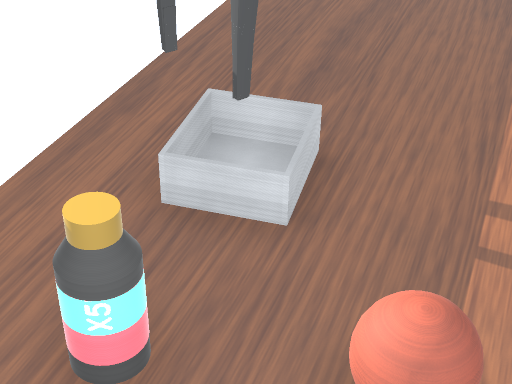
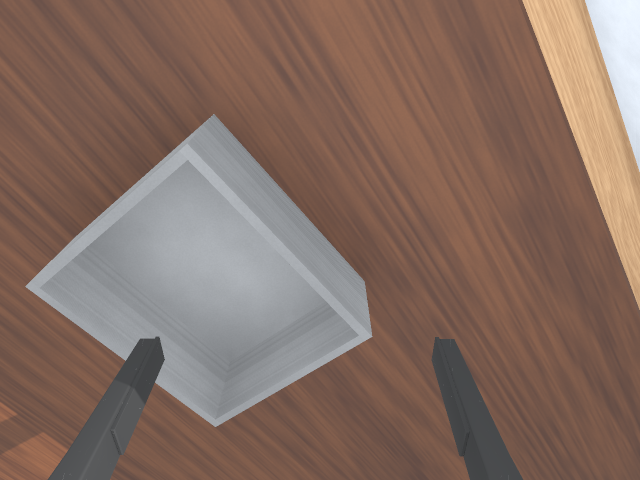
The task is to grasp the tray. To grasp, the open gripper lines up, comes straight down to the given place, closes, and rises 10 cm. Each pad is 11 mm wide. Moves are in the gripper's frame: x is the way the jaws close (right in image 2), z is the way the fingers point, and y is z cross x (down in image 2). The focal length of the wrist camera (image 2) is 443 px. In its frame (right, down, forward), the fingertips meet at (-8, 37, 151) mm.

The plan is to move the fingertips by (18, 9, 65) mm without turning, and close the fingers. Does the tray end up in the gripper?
Yes.

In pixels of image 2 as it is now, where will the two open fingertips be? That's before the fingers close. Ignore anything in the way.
(247, 266) and (440, 266)

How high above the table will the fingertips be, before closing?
8 mm
